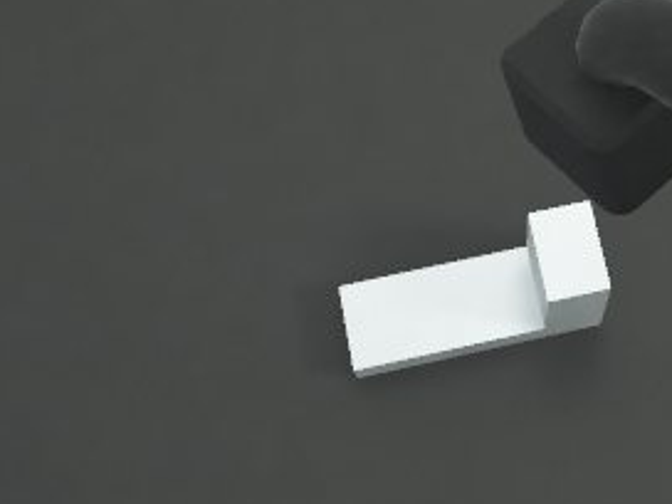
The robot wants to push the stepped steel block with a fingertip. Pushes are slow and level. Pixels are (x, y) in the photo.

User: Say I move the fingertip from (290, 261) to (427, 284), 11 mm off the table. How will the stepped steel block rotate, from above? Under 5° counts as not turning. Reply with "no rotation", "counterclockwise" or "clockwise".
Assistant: counterclockwise
